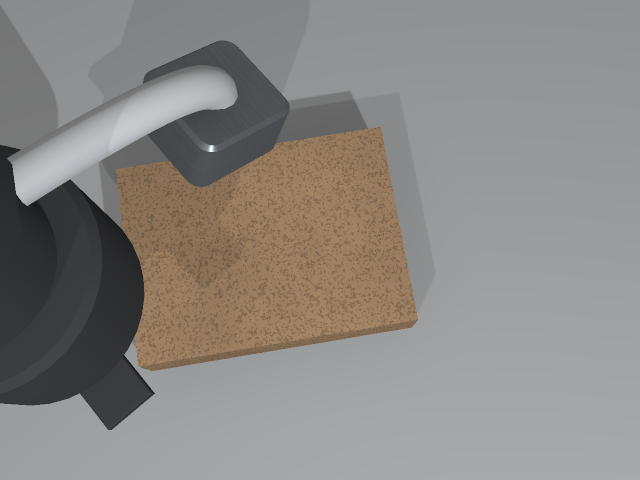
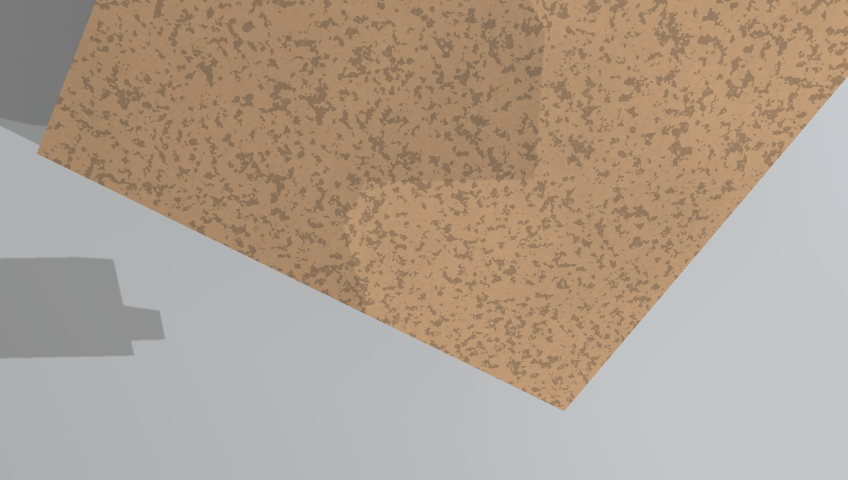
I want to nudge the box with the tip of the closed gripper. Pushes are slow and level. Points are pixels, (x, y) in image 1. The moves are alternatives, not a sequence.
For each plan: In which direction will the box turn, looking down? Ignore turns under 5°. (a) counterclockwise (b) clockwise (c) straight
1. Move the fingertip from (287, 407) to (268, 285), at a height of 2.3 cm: c
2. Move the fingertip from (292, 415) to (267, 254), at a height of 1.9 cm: c
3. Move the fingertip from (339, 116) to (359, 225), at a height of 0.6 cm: b
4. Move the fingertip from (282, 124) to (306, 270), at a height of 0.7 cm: b
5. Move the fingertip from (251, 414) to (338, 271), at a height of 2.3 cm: a
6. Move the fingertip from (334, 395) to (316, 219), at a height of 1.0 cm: a
